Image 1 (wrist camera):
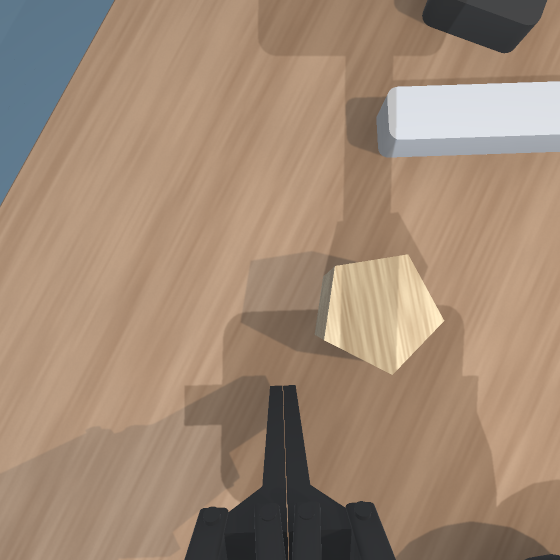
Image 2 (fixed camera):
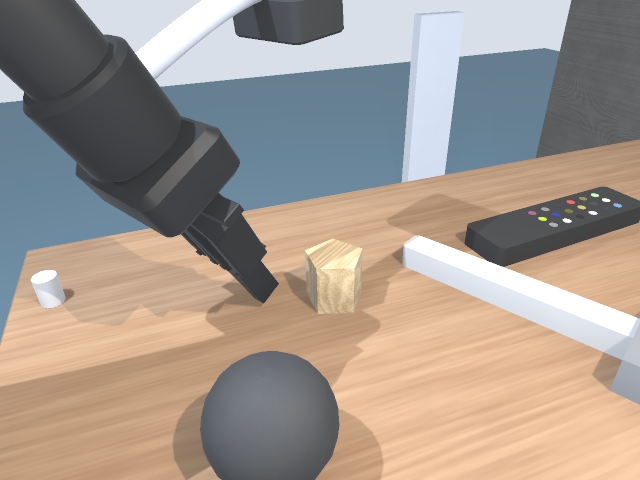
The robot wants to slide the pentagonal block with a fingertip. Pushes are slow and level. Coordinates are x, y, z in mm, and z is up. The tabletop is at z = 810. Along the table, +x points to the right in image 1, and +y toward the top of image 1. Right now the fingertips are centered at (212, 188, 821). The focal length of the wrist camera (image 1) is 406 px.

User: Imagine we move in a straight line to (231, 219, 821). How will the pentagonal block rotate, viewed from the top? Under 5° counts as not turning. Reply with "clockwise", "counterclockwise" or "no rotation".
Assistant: clockwise

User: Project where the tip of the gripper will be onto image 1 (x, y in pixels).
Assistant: (328, 326)

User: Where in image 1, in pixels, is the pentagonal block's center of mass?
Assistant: (368, 311)

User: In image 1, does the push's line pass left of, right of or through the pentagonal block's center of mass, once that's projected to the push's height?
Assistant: Left of it
